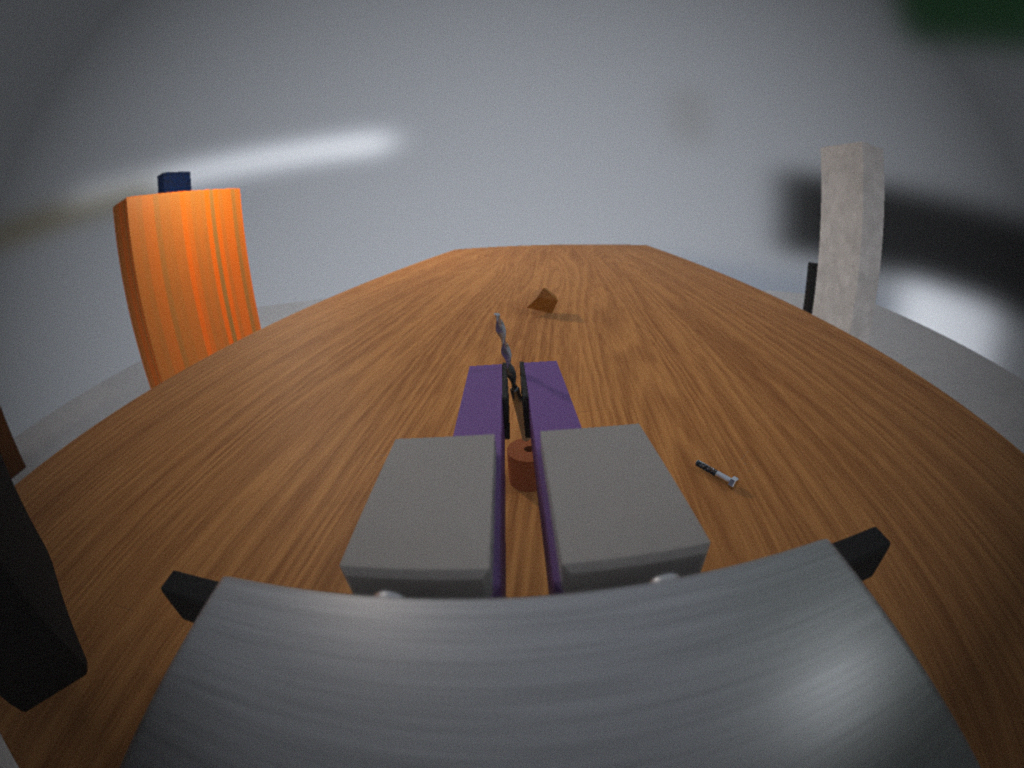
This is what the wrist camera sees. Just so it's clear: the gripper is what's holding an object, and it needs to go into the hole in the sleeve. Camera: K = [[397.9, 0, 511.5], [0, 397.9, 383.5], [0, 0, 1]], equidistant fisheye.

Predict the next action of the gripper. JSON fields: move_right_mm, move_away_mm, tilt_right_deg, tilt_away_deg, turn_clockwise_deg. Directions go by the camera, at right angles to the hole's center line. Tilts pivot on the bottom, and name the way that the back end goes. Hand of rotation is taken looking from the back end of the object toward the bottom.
{"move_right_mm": 0.9, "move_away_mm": 5.6, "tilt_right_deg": 9, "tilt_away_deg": 6, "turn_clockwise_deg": 0}
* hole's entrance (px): (529, 448)
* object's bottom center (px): (526, 439)
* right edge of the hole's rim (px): (534, 448)
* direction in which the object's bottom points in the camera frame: [0.20, 0.85, 0.49]
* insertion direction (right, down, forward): [0.05, 0.91, 0.40]
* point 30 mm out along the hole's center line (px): (526, 380)
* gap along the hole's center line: 8.1 mm
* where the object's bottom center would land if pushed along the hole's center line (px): (527, 456)
